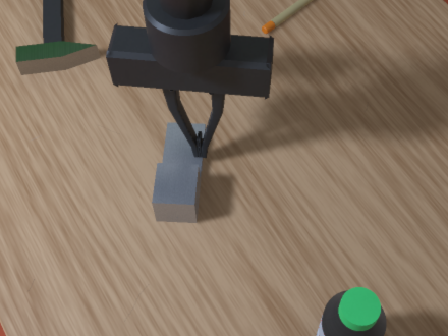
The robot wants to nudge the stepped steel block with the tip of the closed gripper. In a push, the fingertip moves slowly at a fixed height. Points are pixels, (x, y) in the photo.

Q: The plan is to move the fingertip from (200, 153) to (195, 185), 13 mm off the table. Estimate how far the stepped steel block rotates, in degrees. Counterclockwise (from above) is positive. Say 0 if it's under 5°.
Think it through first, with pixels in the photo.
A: In the photo, it goes mostly down.
The center of mass is at (179, 181).
The push's line passes right of the center of mass.
Pushing down, right of the center of mass, turns it clockwise.
Answer: -8
